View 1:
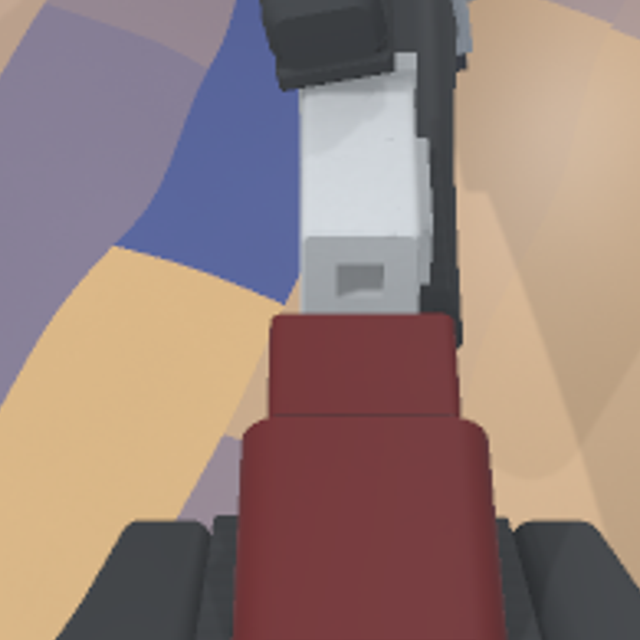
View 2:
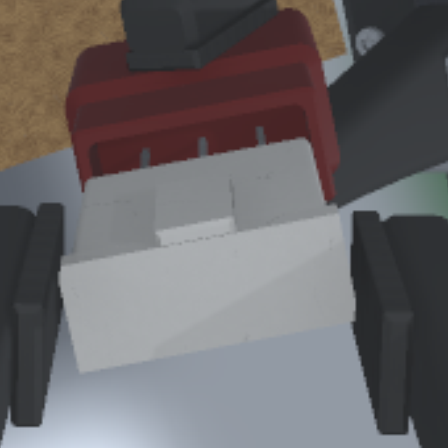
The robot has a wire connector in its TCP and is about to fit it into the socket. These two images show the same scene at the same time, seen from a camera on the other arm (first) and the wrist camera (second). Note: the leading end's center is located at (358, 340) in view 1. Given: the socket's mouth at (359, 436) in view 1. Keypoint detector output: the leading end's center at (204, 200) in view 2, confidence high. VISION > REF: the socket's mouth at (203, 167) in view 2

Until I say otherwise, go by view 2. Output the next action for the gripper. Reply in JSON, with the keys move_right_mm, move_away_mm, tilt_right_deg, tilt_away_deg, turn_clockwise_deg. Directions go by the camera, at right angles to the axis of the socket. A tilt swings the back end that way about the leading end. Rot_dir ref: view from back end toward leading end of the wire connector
{"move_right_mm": 0.0, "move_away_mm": 0.1, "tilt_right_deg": 0, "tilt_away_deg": 0, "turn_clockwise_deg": 0}
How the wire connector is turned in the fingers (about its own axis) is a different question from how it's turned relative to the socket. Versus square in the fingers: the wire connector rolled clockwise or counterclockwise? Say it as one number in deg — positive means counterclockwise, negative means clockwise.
+12.7
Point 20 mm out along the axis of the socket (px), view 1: (355, 239)
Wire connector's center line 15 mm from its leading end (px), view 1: (356, 204)
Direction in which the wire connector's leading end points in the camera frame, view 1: [0.01, 0.62, -0.79]
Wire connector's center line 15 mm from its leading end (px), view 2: (207, 267)
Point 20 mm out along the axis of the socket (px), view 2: (206, 249)
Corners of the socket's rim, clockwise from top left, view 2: (85, 144), (303, 102), (321, 190), (105, 232)
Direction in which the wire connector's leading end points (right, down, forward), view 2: [0.00, -0.14, 0.99]
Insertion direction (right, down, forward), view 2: [0.00, -0.14, 0.99]
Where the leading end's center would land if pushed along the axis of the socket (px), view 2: (203, 166)
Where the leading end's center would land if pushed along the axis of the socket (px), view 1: (360, 436)
